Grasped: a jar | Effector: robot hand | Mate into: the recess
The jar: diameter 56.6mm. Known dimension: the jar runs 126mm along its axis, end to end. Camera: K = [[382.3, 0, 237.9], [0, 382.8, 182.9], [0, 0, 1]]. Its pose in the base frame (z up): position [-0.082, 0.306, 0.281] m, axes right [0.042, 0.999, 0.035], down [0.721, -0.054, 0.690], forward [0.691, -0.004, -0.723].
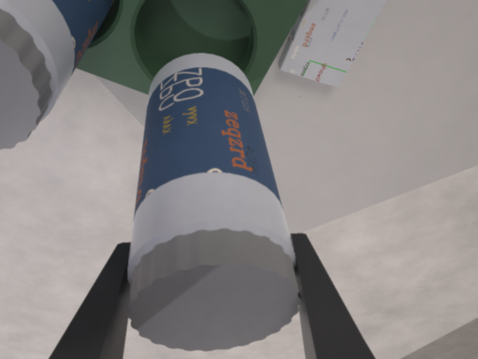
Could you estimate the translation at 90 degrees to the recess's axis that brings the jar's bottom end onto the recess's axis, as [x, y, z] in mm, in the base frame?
[-21.7, -2.2, 0.0]
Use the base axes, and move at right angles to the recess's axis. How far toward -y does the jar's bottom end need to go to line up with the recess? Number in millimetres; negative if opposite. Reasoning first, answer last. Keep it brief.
Move to the right ≈ -6.3 mm, along [0.19, 0.98, 0.00]
Move further from the camera ≈ -20.8 mm, along [0.98, -0.19, 0.00]
y: -6.3 × 0.98 + -20.8 × -0.19 = -2.2 mm
So: 2.2
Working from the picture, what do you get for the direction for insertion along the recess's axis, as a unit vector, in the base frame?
[0.00, 0.00, -1.00]
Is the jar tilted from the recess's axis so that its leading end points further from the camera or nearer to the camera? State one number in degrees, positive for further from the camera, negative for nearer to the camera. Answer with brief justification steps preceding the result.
Leading end at [201, 100]
50 mm back along its center line: [205, 158]
If it were straight, that would be at [197, 159]
The difference has a component of 1.3 px nearer to the camera
At about 1.68 px/mm, that's 1.3 / 1.68 = 0.8 mm
Its rear end leans asin(0.8 / 50) = 1° that way, so its leading end points further from the camera
So: 1
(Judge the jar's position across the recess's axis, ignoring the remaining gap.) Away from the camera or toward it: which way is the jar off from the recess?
away
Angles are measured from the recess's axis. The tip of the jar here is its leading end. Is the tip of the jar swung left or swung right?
It's swung left.
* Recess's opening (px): [194, 44]
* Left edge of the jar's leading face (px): [152, 97]
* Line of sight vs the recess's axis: 24°
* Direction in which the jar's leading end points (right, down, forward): [-0.11, -0.68, 0.72]
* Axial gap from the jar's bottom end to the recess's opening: 23.7 mm
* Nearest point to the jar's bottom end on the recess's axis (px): [192, 64]
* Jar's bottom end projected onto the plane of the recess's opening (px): [202, 79]
